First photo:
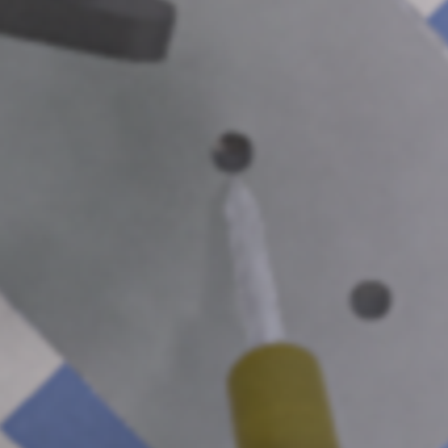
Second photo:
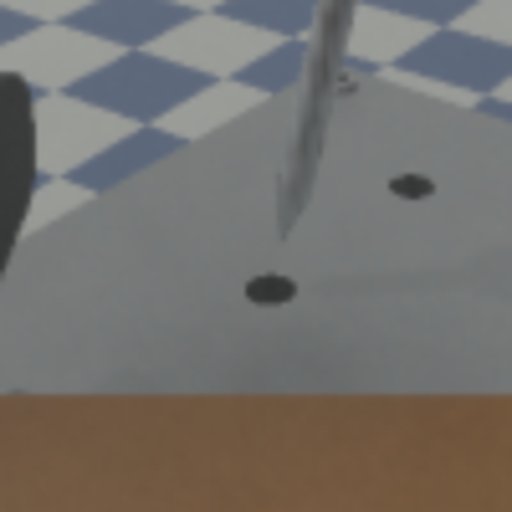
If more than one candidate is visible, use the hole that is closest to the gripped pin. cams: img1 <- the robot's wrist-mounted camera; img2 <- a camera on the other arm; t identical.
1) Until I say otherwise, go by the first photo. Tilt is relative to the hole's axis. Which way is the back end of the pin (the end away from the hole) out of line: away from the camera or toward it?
Away from the camera
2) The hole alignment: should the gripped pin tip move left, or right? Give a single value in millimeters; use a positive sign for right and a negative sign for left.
0
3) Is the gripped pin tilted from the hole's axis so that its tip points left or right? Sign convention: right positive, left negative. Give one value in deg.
-3
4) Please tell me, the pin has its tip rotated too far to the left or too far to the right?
Too far to the left.
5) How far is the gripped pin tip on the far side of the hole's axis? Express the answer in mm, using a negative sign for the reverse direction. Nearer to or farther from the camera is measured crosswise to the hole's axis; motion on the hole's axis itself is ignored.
1
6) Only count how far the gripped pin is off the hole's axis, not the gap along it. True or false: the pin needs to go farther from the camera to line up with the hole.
False
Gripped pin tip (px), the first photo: (235, 179)
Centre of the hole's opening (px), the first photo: (232, 152)
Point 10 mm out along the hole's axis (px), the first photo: (235, 186)
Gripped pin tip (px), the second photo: (281, 241)
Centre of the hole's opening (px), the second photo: (270, 289)
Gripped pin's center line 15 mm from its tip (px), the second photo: (315, 96)
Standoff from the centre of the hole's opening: 5 mm
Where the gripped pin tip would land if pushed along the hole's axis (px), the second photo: (281, 287)
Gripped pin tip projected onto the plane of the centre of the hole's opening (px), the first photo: (233, 162)
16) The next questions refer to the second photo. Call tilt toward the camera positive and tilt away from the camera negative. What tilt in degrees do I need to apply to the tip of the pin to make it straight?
-7°
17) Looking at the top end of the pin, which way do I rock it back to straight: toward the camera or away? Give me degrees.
Toward the camera, 7°
